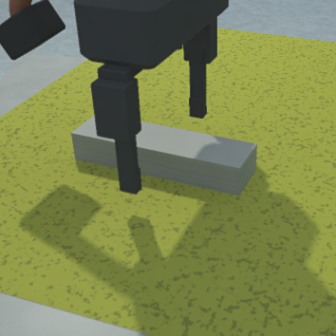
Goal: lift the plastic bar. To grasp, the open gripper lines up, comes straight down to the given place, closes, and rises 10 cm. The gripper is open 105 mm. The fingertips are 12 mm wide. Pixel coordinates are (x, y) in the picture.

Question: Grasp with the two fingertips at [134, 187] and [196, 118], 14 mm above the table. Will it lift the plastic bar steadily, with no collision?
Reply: Yes
